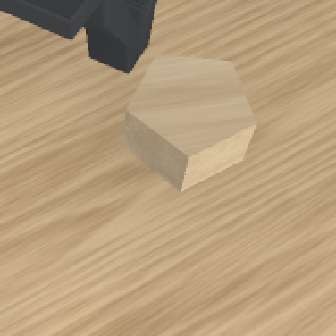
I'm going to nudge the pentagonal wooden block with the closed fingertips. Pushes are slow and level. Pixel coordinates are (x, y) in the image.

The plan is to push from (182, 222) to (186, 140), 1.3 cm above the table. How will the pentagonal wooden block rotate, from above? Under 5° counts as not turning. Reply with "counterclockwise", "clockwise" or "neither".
neither
